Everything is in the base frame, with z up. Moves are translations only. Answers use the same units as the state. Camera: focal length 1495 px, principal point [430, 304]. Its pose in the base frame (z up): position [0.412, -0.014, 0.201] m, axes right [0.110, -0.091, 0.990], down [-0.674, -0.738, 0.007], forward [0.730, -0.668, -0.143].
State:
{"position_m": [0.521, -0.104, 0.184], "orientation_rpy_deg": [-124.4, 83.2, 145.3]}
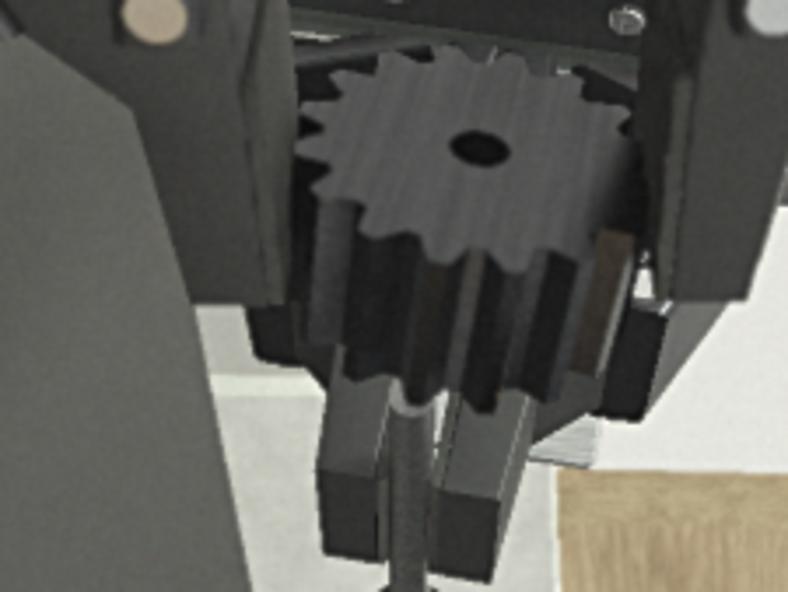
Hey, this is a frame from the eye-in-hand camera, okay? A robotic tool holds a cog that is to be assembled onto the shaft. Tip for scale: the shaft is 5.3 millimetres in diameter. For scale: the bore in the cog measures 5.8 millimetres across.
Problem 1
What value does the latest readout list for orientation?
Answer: [-124.4, 83.2, 145.3]
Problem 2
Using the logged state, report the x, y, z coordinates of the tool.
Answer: [0.521, -0.104, 0.184]
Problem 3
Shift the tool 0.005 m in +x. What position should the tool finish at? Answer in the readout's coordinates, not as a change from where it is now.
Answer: [0.526, -0.104, 0.184]
